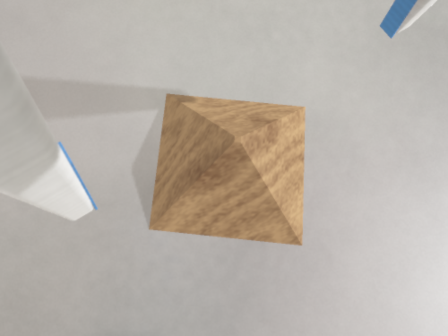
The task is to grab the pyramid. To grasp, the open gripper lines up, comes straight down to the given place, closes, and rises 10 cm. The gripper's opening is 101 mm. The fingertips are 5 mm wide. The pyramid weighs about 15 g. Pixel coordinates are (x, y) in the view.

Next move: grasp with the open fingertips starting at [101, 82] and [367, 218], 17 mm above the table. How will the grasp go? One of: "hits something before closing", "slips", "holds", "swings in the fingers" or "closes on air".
slips
